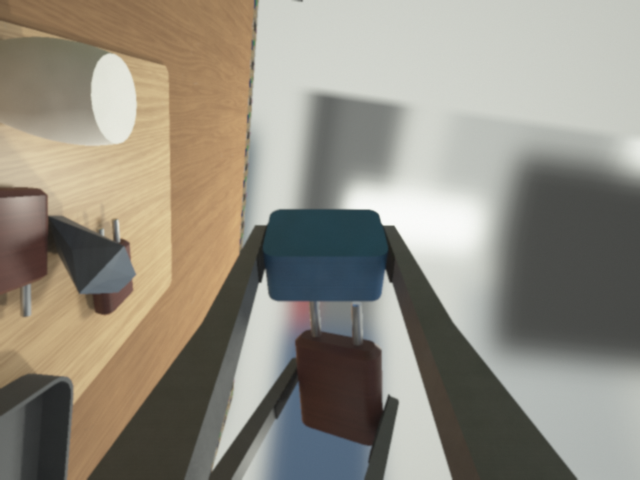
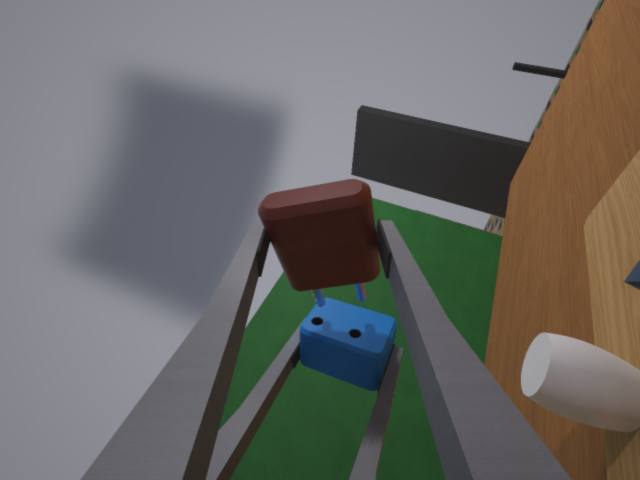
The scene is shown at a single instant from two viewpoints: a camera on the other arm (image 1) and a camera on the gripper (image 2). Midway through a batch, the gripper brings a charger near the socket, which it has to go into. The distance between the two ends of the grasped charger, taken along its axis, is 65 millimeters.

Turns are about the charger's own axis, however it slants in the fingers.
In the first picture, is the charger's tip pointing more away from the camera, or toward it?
Toward

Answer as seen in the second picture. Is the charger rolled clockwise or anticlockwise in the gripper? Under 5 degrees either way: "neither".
neither

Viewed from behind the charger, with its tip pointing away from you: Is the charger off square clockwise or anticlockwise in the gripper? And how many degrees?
2 degrees anticlockwise

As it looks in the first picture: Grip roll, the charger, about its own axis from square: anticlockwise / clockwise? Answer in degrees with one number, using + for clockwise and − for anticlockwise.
+2
